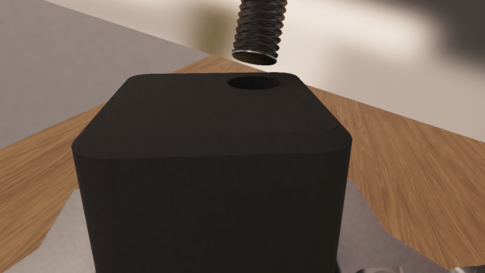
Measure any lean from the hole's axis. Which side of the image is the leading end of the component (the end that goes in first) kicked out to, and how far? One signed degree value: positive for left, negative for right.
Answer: 9°
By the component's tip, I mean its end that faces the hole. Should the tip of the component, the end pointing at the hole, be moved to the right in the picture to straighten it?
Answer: Yes
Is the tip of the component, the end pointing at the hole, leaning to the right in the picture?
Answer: No
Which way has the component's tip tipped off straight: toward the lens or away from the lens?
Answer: Toward the lens, by 24°.
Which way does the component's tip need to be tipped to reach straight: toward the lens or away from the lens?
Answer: Away from the lens, by 24°.
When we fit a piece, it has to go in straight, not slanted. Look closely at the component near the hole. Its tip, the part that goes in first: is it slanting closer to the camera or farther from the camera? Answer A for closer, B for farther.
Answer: A
